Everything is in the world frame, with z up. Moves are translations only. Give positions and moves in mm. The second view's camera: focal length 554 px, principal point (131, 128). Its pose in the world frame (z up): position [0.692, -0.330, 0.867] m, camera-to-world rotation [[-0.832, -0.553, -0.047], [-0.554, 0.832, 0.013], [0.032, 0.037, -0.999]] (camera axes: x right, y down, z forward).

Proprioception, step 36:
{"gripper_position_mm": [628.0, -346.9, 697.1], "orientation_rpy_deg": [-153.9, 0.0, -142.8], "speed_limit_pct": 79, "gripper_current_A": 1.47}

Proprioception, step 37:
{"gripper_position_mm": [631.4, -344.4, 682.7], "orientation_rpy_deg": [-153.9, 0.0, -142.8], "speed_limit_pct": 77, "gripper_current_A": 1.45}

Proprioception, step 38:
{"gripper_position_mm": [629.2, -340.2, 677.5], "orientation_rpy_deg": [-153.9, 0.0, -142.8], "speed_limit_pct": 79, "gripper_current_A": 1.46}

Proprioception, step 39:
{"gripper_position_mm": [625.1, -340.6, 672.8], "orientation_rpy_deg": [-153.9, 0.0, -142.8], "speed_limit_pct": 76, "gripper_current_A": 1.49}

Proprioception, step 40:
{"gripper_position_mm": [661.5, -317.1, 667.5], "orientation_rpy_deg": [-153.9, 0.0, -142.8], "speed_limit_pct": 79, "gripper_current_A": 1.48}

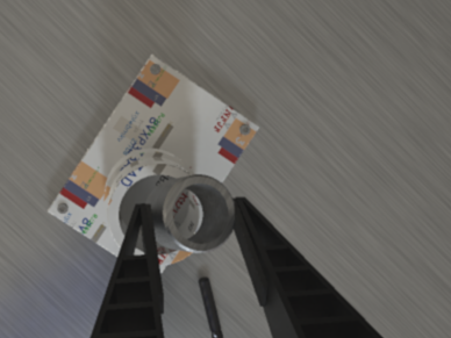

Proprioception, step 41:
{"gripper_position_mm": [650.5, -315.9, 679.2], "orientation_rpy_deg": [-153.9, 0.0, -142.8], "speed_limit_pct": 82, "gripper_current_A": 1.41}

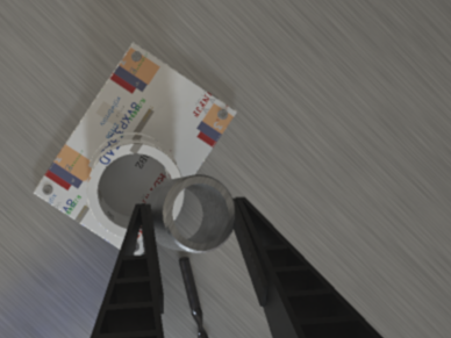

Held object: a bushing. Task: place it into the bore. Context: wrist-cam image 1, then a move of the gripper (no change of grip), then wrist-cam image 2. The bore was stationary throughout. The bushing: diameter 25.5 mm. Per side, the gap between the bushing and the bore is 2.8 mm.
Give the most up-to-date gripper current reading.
1.41 A
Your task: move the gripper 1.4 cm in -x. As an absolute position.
[636.5, -315.9, 679.2]
